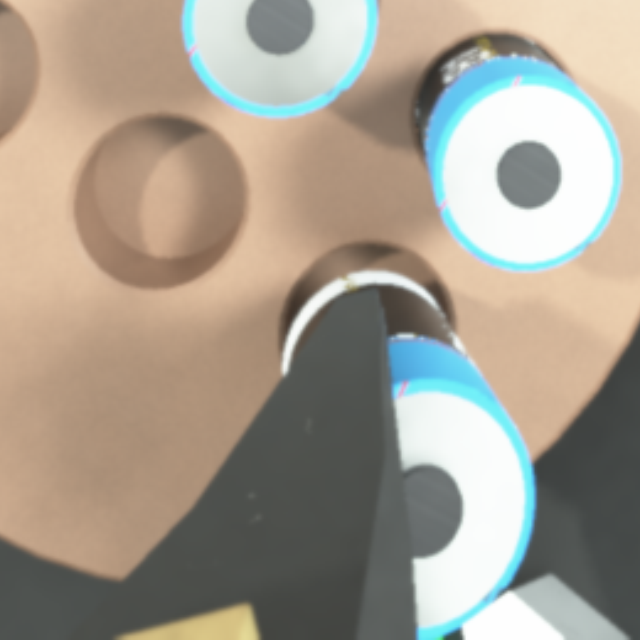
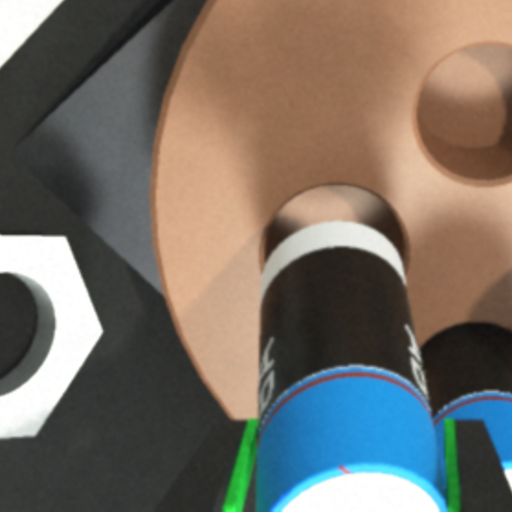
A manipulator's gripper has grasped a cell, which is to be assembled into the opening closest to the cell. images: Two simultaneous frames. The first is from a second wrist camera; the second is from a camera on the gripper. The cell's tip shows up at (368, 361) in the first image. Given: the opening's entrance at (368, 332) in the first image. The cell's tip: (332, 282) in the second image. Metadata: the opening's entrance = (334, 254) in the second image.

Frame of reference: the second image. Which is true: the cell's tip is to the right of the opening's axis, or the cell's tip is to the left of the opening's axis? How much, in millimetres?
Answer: 0 mm
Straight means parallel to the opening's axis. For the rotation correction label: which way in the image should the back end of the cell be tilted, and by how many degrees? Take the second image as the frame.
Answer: Left, 4°
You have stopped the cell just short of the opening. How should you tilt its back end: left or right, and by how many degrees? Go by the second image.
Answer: Left, 4°
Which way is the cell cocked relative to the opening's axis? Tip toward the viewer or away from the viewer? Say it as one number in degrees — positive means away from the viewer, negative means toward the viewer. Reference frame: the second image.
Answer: -7
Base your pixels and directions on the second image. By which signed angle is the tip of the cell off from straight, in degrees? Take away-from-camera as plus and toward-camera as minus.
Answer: -7°
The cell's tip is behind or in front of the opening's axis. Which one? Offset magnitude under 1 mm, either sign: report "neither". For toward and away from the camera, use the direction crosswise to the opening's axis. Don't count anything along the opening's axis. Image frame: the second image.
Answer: neither
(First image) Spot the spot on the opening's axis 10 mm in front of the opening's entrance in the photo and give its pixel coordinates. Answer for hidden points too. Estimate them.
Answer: (368, 359)
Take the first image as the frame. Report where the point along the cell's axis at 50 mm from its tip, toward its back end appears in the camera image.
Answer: (422, 508)
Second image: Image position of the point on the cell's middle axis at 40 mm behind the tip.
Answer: (349, 478)
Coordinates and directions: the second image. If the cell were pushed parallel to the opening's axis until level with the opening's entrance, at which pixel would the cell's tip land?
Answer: (333, 253)
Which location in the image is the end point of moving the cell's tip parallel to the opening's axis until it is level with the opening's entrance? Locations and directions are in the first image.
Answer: (367, 334)
